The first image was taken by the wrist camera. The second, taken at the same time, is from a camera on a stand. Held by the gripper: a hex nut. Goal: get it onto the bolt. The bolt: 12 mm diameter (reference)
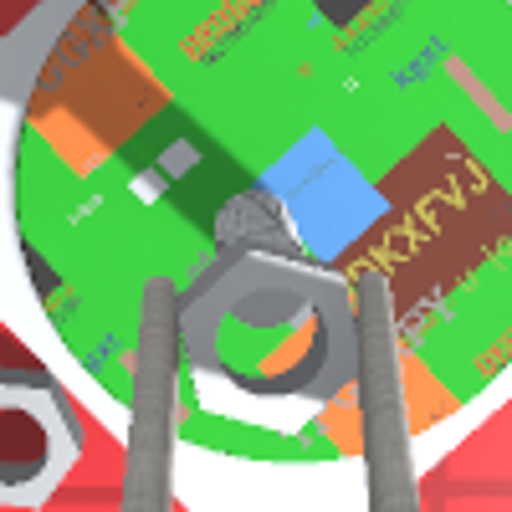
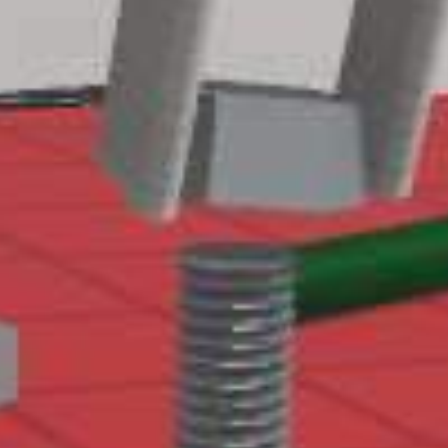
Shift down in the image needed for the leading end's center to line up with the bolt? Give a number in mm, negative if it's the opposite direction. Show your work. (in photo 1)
Leading end at (261,325), bolt at (264,282)
Gap along the axis ≈ 5.9 mm
Pushed straight on, it lands at (260,314)
Its miss has a component of 31.5 px down in the image
Scale that way ≈ 7.91 px/mm
Offset = 31.5 / 7.91 = 4.0 mm
Final answer: -4.0
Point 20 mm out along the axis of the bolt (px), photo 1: (270,319)
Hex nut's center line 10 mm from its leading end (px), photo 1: (272,342)
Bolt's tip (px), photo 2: (237,251)
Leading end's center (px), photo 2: (252,198)
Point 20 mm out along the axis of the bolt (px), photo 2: (243,45)
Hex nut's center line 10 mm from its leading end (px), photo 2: (262,93)
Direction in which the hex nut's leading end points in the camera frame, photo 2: [-0.10, 0.99, 0.11]
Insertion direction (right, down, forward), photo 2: [-0.04, 0.98, 0.18]
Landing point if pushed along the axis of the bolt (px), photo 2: (250,259)
